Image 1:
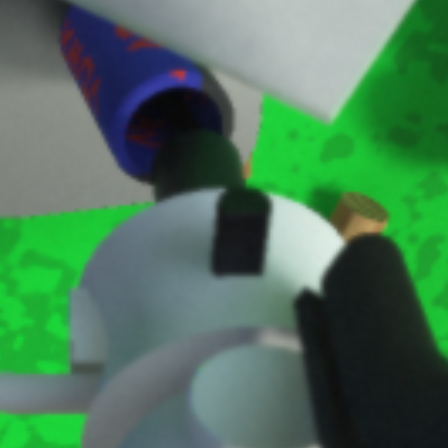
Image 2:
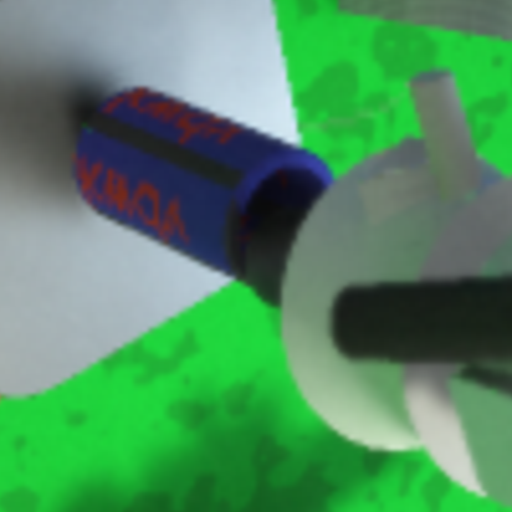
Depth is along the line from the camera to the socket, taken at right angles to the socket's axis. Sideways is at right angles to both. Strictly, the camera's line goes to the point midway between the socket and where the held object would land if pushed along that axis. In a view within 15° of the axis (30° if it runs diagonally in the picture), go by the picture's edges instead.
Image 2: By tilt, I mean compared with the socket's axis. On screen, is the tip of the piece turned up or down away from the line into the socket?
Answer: down
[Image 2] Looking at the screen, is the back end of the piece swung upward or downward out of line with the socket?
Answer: upward
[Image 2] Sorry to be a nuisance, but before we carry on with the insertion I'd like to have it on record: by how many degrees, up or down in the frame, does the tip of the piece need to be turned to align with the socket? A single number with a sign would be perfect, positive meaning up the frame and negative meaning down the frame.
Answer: +4°
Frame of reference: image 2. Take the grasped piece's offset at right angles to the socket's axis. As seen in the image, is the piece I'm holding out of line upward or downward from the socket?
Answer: downward
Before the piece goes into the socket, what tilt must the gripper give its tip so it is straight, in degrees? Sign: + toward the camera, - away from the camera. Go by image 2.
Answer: +13°
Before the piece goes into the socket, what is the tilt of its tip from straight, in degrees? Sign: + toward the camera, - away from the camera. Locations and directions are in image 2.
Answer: -13°
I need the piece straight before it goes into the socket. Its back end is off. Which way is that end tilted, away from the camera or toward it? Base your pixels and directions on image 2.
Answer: Toward the camera.
